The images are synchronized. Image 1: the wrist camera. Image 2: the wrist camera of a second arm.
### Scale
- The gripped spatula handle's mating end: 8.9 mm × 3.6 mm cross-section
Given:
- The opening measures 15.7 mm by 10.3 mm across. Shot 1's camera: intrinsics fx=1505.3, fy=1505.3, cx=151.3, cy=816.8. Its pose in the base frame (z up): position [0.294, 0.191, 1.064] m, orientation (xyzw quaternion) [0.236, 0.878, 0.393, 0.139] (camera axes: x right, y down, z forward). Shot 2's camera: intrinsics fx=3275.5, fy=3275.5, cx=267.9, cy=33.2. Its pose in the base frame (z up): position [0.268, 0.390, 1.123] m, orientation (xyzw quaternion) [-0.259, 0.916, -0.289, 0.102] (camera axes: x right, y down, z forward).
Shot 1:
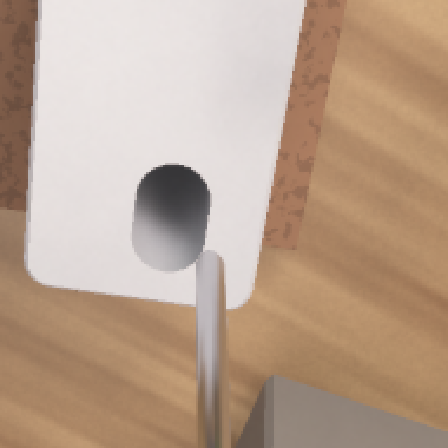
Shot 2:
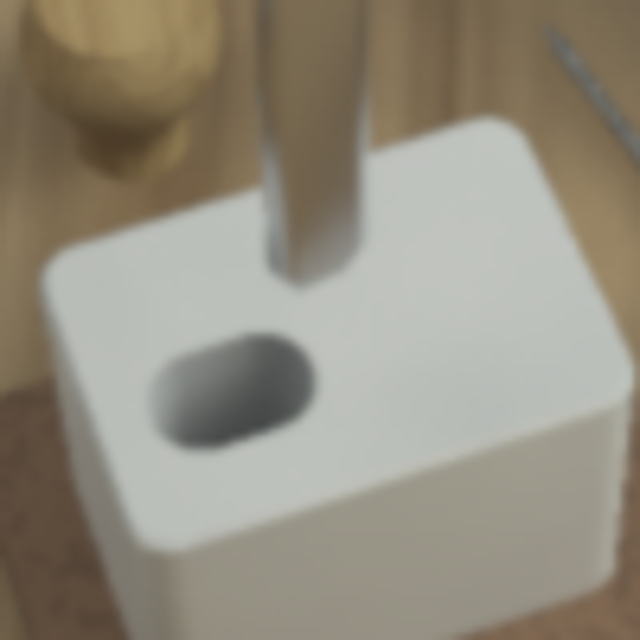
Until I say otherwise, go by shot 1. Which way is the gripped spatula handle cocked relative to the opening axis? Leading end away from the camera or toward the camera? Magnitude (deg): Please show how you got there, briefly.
If it were straight, the gripped spatula handle would be seen about 29° from end-on
It's seen about 30° from end-on
Its tail end leans 30 - 29 = 1° away from the camera, so its leading end points toward the camera
=> 1° toward
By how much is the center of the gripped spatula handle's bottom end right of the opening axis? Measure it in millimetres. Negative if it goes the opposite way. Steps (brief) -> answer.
Leading end at (209, 269), opening at (170, 219)
Gap along the axis ≈ 24.5 mm
Pushed straight in, it lands at (215, 175)
Its miss has a component of 41.4 px right
Scale that way ≈ 7.34 px/mm
Offset = 41.4 / 7.34 = 5.6 mm
=> 5.6
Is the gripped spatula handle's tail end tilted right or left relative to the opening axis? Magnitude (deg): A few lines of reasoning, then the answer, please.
Leading end at (209, 269)
30 mm back along its center line: (213, 413)
If it were straight, that would be at (200, 409)
The difference has a component of 12.6 px right
At about 9.01 px/mm, that's 12.6 / 9.01 = 1.4 mm
Its tail end leans asin(1.4 / 30) = 3° that way, so its leading end points left
=> 3° right
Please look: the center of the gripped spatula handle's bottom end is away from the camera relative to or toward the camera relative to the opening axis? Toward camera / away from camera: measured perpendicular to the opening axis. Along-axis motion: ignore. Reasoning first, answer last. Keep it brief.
Shot 1: leading end at (209, 269), opening at (170, 219)
Shot 2: leading end at (318, 271), opening at (231, 391)
Let g be the gap along the axis, d the offset away from shot 1's camera, and s the offset to the right in shot 1
s ≈ 5.6 mm
In shot 1 it looks 5.2 mm out along the axis: 0.46 g + 0.89 d - 0.02 s = 5.2
In shot 2 it looks 9.2 mm out along the axis: 0.49 g - 0.26 d - 0.83 s = 9.2
Solving: g = 24.7 mm, d = -6.8 mm
=> Toward
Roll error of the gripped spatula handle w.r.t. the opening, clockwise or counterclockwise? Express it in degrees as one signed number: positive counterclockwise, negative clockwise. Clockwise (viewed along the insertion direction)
8
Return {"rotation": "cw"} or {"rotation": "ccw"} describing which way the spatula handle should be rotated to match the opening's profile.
{"rotation": "cw"}
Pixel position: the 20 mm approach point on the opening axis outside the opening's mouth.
(162, 296)
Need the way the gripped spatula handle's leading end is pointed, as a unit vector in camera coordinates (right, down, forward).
[0.01, -0.77, 0.64]
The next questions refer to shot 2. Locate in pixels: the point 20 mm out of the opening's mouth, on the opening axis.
(220, 274)
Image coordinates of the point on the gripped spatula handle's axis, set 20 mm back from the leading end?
(314, 146)
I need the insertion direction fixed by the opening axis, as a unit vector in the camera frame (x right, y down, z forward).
[0.04, 0.58, 0.81]
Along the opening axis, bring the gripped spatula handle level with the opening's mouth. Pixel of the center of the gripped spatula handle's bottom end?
(325, 415)
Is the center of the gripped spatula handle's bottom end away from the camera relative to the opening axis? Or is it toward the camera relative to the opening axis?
Toward
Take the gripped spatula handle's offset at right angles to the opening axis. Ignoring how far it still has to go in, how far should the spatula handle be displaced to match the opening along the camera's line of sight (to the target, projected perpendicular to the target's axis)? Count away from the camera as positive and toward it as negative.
+3.1 mm
